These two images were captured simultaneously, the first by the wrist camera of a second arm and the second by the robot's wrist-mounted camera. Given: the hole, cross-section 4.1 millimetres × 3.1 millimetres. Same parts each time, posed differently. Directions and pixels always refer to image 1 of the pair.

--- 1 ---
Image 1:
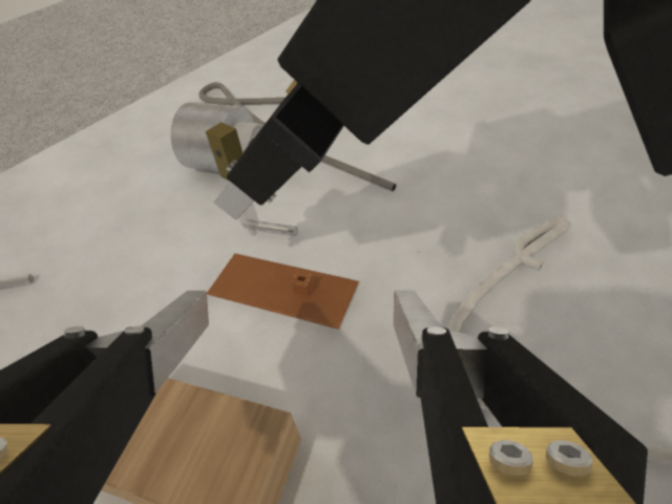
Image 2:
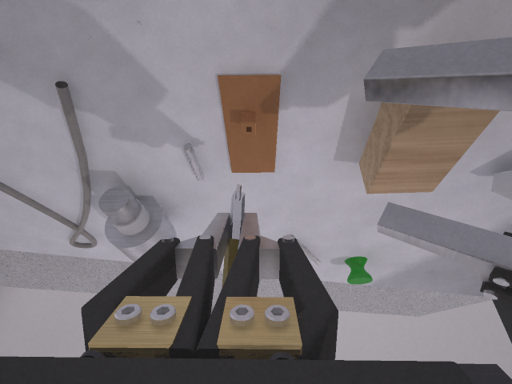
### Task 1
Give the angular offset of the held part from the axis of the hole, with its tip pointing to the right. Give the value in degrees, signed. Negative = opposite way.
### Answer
-0.3
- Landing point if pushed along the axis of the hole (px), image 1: [261, 259]

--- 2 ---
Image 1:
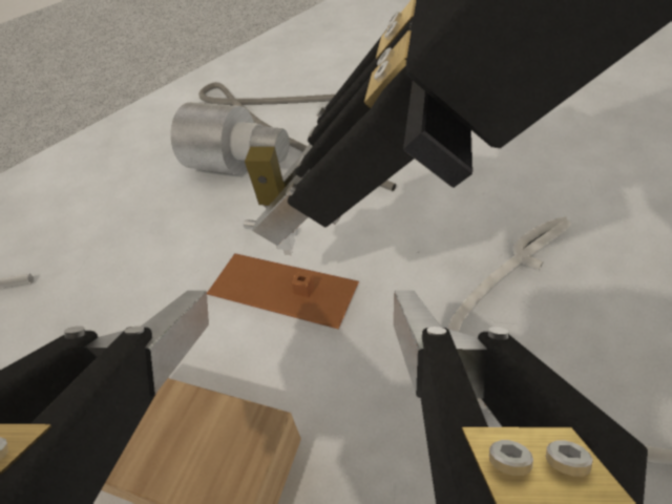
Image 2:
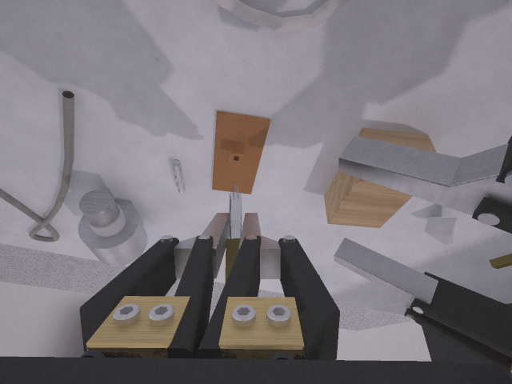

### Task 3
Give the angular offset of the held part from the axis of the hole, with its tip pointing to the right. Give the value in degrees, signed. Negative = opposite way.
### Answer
+1.3
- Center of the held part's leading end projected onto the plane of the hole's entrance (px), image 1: [295, 279]

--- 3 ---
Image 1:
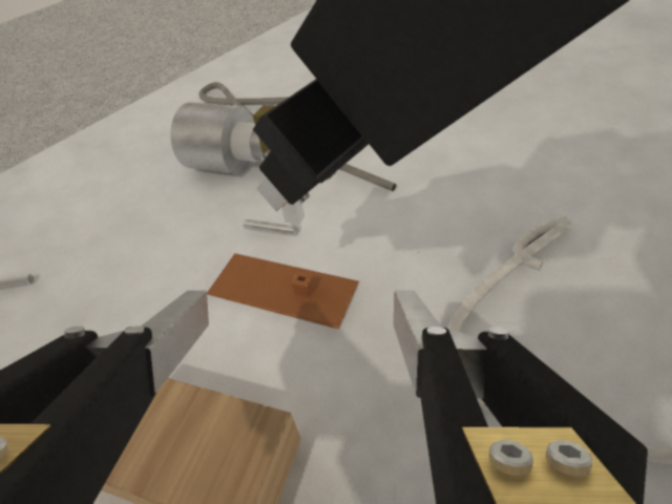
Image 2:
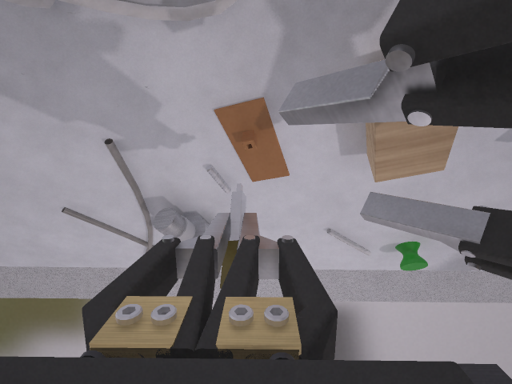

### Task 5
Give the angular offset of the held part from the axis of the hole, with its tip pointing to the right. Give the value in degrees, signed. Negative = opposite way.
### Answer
+0.7
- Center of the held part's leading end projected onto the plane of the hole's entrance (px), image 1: [306, 271]

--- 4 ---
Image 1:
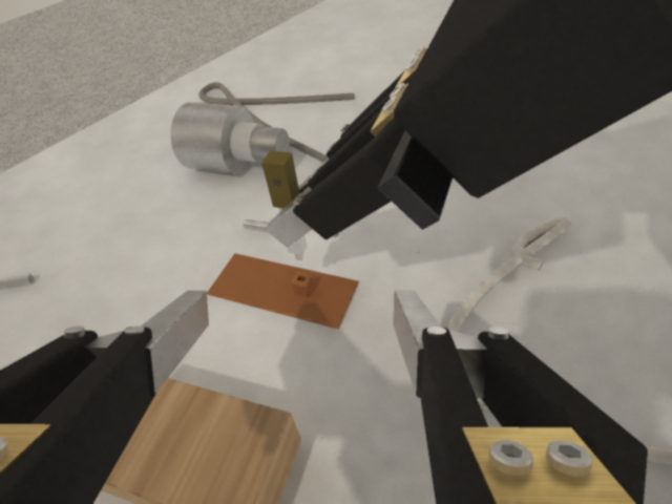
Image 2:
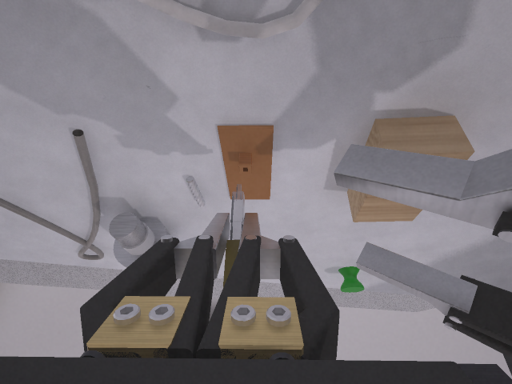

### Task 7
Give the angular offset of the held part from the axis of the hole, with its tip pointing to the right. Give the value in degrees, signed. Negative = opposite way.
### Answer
0.0
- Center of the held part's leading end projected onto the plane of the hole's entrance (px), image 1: [303, 273]
